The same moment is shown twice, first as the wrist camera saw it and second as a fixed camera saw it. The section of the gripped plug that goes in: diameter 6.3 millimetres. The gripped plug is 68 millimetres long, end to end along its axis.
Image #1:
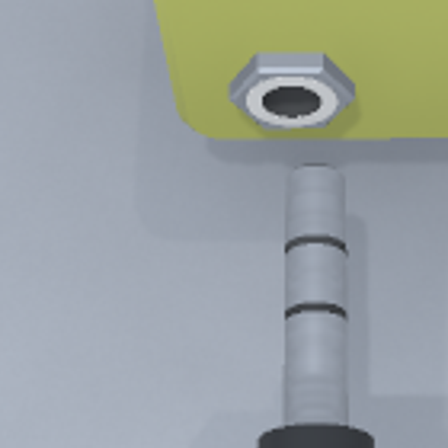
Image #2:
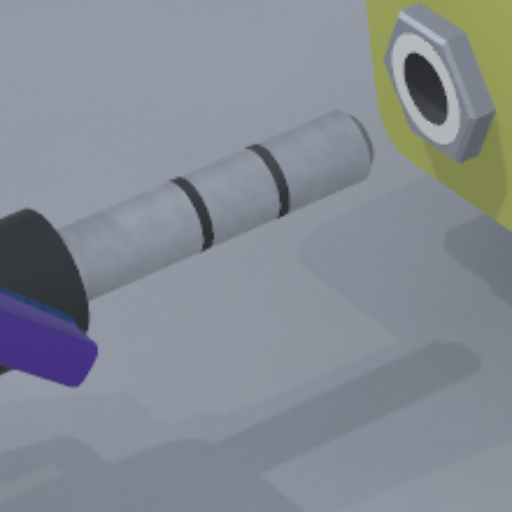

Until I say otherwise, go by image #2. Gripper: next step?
Shift the gripped plug 2 mm up in the image and 2 mm farther from the camera. Then push it straight in.
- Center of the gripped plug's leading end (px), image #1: (315, 172)
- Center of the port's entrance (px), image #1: (291, 101)
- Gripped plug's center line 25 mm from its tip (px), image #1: (315, 393)
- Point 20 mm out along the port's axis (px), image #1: (290, 267)
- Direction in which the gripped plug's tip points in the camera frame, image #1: [-0.01, -0.91, 0.42]
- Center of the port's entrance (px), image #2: (426, 88)
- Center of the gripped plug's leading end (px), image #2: (358, 141)
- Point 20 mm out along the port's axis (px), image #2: (228, 174)
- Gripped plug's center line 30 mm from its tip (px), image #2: (51, 274)
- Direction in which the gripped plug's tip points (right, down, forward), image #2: [0.80, -0.41, 0.44]
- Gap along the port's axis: 9 mm
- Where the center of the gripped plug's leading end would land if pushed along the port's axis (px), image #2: (443, 104)
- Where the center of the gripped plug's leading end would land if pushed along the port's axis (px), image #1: (315, 103)
